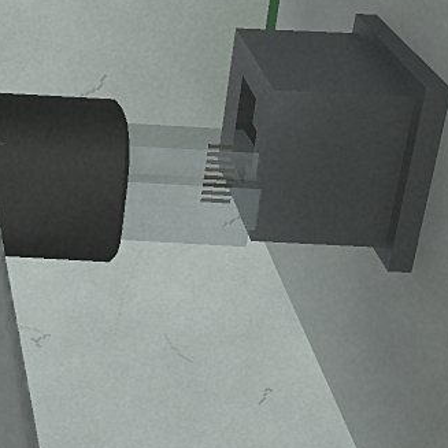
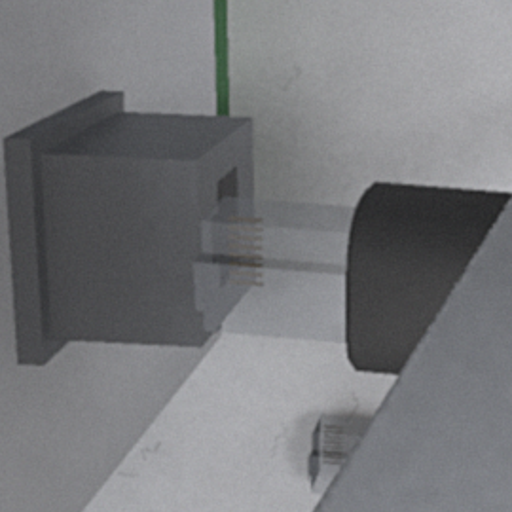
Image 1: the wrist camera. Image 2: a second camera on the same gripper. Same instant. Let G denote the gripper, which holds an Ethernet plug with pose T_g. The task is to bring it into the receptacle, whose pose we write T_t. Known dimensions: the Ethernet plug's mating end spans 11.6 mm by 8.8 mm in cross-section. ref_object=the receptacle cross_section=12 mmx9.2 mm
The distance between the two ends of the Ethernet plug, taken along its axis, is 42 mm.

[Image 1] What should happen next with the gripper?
Swing the Ethernet plug's tail end 2° farther from the camera, pivoting on its tip. Roll it 4° clockwise, as seen from its tail end. Move the Ethernet plug 6.9 mm up in the image and 11.5 mm farther from the camera. Then slide it straight in.
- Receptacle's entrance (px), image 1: [242, 129]
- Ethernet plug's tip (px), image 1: [246, 187]
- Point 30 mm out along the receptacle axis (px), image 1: [6, 119]
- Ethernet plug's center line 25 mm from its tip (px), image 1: [29, 175]
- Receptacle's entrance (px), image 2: [228, 226]
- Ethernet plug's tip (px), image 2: [212, 262]
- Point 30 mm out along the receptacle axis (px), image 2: [499, 238]
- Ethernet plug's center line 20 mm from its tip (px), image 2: [411, 279]
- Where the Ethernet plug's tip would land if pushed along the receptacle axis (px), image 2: [186, 261]
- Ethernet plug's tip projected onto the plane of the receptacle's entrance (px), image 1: [269, 188]
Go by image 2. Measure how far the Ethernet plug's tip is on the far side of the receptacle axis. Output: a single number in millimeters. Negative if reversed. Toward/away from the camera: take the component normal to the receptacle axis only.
-12.9
